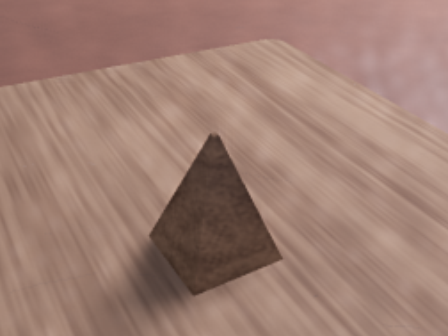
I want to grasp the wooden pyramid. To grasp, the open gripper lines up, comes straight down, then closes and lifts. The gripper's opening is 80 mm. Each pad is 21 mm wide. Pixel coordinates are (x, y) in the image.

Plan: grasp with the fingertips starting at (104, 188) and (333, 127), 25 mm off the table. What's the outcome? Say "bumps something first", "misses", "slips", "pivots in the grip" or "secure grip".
secure grip
